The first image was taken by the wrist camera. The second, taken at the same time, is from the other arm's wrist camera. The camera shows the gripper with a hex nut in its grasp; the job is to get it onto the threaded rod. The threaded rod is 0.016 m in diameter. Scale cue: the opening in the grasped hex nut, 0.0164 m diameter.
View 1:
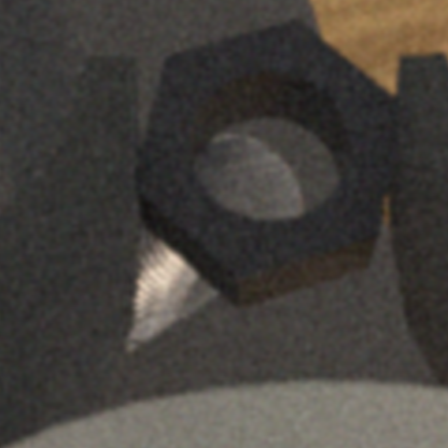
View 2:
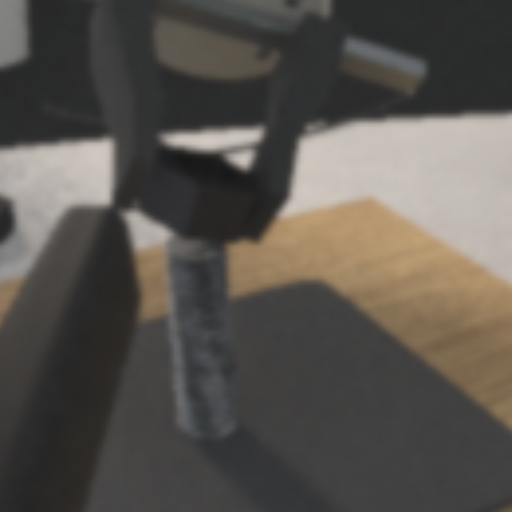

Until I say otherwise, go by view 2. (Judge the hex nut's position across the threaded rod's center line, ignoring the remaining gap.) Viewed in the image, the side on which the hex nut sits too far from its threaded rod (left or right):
Left

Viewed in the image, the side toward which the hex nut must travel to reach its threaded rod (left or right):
Right

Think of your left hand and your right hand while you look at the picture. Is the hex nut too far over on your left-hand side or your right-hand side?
It's too far over on the left-hand side.

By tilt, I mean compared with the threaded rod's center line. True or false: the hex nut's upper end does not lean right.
false

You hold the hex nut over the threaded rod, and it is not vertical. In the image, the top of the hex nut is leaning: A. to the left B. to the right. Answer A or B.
B
